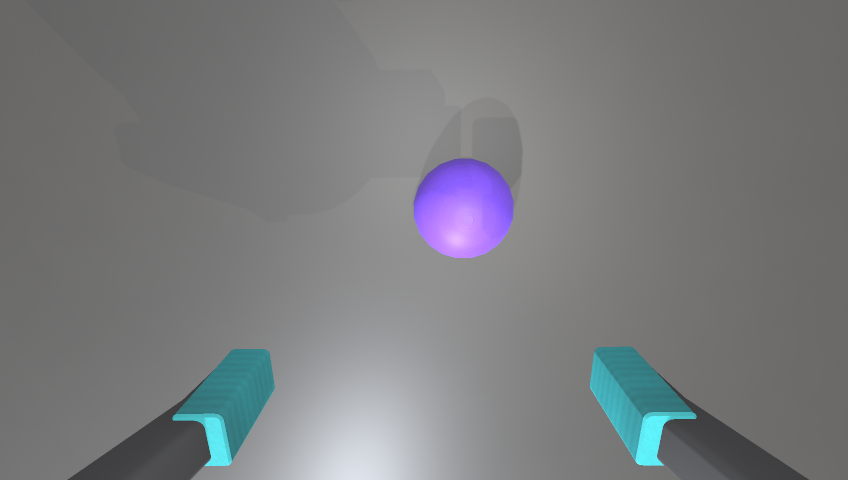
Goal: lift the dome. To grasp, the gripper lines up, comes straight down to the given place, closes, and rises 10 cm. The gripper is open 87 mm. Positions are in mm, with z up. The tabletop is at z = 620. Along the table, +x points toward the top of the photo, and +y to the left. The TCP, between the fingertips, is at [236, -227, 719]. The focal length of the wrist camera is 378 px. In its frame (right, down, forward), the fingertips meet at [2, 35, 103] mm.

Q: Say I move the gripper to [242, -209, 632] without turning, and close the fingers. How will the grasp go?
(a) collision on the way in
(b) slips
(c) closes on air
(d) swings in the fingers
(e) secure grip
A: a

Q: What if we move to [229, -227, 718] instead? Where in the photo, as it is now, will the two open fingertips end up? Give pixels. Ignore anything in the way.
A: [277, 387] and [586, 386]

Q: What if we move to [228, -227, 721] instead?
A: [274, 398] and [592, 396]

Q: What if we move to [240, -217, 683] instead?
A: [283, 298] and [524, 296]

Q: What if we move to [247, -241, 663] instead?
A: [358, 262] and [572, 260]

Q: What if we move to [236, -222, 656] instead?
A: [319, 279] and [520, 277]

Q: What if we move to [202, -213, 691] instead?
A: [275, 403] and [511, 402]

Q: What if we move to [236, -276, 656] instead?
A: [444, 281] and [646, 279]

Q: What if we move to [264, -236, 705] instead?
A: [313, 257] and [616, 254]
